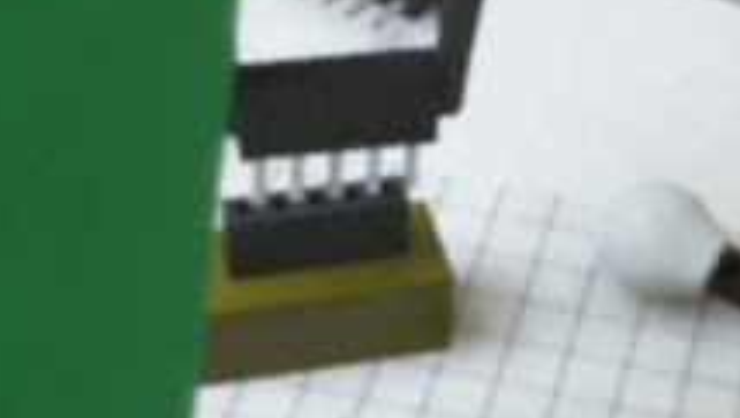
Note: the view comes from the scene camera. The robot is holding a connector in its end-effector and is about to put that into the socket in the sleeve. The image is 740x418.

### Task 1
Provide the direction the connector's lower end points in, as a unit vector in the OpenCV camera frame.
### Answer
[-0.05, 0.74, 0.67]
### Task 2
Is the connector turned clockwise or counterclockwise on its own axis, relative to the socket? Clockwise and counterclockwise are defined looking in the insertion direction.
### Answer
clockwise
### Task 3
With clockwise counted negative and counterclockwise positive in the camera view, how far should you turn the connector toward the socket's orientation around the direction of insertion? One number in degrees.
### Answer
+3°
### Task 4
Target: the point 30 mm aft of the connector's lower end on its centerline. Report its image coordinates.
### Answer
(337, 80)
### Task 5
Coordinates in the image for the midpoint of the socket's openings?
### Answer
(315, 198)
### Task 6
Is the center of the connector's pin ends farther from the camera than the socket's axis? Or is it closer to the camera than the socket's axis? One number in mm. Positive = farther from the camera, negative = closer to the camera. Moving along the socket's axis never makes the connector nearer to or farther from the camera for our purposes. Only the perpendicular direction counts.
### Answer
-23.8
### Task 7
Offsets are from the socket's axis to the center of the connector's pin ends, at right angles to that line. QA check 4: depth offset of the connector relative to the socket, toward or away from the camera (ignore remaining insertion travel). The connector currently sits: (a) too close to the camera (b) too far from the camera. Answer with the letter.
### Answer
a
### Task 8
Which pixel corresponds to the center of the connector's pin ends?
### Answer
(335, 192)
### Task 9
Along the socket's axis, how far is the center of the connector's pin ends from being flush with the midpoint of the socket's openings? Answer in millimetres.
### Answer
23.0 mm
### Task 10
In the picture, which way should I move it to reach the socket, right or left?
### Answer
left
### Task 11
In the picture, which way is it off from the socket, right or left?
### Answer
right
